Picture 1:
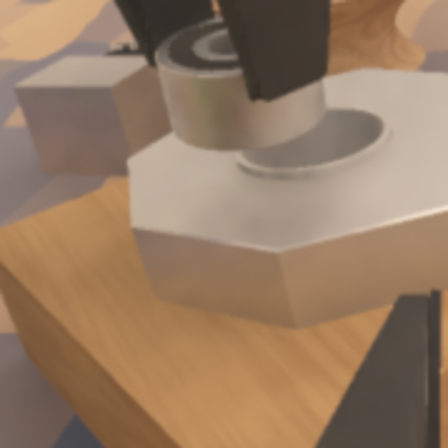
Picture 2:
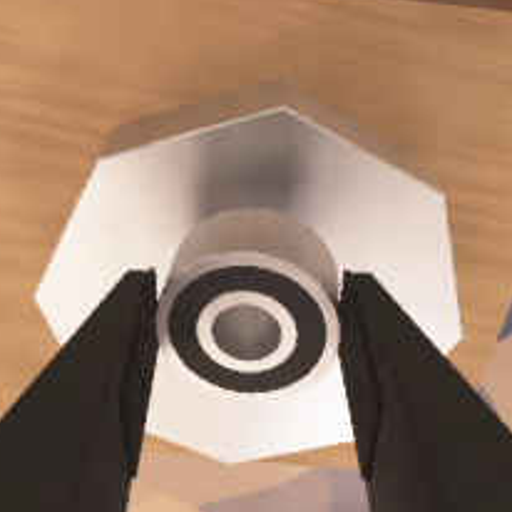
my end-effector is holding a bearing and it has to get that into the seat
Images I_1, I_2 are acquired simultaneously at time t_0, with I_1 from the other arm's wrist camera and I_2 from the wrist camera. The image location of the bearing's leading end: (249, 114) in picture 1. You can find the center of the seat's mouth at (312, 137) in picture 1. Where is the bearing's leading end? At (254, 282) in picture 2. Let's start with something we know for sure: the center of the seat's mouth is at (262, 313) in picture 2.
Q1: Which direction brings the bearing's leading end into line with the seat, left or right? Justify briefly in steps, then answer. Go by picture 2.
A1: Leading end at (254, 282), seat at (262, 313)
Gap along the axis ≈ 12.0 mm
Pushed straight in, it lands at (253, 251)
Its miss has a component of 7.1 px left
Scale that way ≈ 4.59 px/mm
Offset = 7.1 / 4.59 = 1.5 mm
Answer: right
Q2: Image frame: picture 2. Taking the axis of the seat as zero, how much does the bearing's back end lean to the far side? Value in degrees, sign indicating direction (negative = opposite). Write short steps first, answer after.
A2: Leading end at (254, 282)
10 mm back along its center line: (249, 312)
If it were straight, that would be at (254, 313)
The difference has a component of 0.5 px to the near side
At about 4.43 px/mm, that's 0.5 / 4.43 = 0.1 mm
Its back end leans asin(0.1 / 10) = 1° that way, so its leading end points to the far side
Answer: -1
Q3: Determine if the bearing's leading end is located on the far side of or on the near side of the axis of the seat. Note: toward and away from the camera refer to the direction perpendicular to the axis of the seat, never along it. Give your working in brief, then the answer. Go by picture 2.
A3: Picture 2: leading end at (254, 282), seat at (262, 313)
Picture 1: leading end at (249, 114), seat at (312, 137)
Let g be the gap along the axis, d the offset away from picture 2's camera, and s the offset to the right in picture 2
s ≈ -1.5 mm
In picture 2 it looks -6.0 mm out along the axis: 0.59 g + 0.81 d + 0.01 s = -6.0
In picture 1 it looks 7.1 mm out along the axis: 0.93 g + 0.22 d + 0.29 s = 7.1
Solving: g = 11.9 mm, d = -16.1 mm
Answer: near side
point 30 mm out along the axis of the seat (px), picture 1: (285, 8)
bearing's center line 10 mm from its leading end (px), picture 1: (241, 71)
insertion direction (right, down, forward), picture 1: [0.13, 0.85, 0.52]
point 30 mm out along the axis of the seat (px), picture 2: (266, 409)
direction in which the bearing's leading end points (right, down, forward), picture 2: [0.10, -0.52, 0.85]
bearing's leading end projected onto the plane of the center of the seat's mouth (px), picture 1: (262, 165)
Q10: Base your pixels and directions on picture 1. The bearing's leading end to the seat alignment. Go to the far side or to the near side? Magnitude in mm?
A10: far side, 10.6 mm
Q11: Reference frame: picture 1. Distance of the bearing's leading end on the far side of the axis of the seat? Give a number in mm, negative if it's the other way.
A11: -10.6
